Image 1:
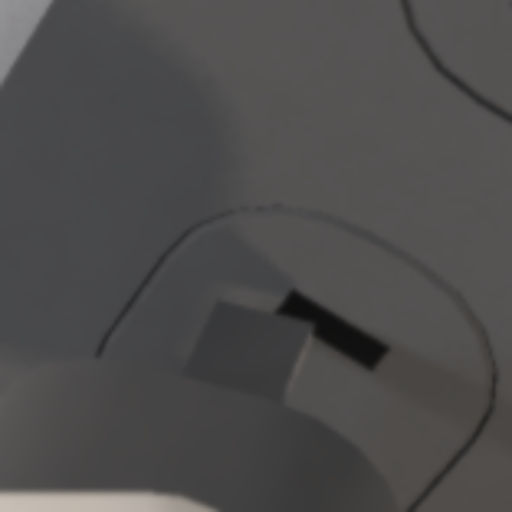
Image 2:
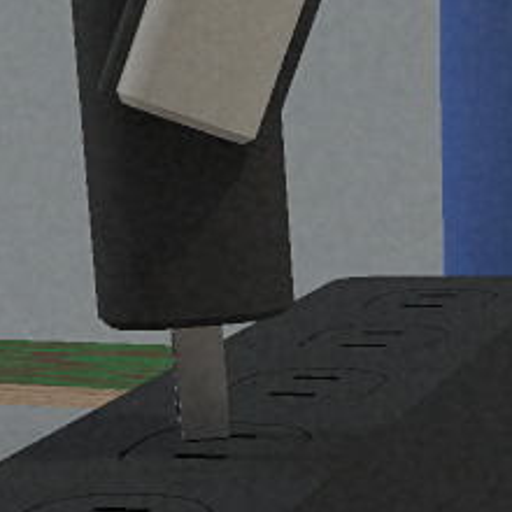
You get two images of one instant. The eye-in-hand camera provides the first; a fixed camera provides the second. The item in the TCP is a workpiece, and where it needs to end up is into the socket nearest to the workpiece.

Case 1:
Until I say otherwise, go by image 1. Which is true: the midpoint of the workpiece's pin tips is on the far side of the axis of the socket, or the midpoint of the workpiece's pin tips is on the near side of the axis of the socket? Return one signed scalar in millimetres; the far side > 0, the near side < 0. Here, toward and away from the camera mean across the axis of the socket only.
-0.4
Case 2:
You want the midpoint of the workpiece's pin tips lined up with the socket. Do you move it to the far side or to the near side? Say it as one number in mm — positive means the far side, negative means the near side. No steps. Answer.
0.4
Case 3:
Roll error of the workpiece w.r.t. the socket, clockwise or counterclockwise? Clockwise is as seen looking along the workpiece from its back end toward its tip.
Counterclockwise
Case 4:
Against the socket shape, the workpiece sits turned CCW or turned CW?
CCW
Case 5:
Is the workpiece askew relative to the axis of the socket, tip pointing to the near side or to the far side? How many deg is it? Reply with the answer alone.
0.4° to the far side
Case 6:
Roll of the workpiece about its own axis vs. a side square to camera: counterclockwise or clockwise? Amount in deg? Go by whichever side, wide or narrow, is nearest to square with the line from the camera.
12.1° counterclockwise
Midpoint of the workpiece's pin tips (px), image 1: [254, 394]
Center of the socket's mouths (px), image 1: [284, 390]
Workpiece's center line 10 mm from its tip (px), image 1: [214, 487]
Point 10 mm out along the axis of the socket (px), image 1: [248, 484]
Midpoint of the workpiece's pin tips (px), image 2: [203, 430]
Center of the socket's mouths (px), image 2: [216, 445]
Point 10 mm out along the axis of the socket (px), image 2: [212, 373]
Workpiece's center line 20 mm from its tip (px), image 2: [192, 284]
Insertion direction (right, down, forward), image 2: [0.06, 0.98, 0.19]
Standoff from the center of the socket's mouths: 2.0 mm
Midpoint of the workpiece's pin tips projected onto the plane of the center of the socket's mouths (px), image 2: [204, 445]
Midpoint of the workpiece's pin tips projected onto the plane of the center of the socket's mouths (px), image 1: [262, 376]
